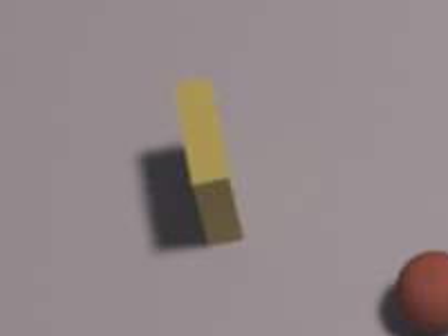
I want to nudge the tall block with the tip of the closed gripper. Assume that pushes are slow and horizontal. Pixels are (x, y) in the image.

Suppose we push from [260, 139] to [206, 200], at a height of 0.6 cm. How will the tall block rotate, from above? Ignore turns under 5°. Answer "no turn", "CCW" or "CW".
CCW
